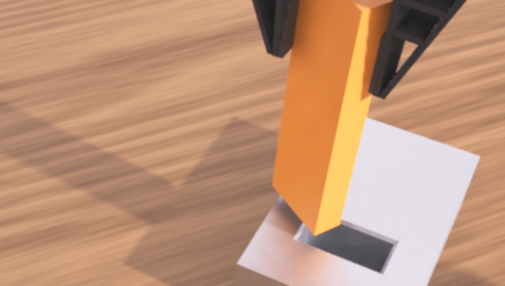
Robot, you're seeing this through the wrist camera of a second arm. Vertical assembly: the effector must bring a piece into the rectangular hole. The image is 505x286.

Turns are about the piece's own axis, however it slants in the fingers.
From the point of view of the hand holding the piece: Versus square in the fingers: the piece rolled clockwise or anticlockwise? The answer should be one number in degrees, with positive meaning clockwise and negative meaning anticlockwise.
29
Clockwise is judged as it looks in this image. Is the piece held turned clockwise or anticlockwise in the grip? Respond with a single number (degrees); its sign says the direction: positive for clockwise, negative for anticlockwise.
29
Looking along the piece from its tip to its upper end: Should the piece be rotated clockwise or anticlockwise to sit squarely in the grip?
clockwise
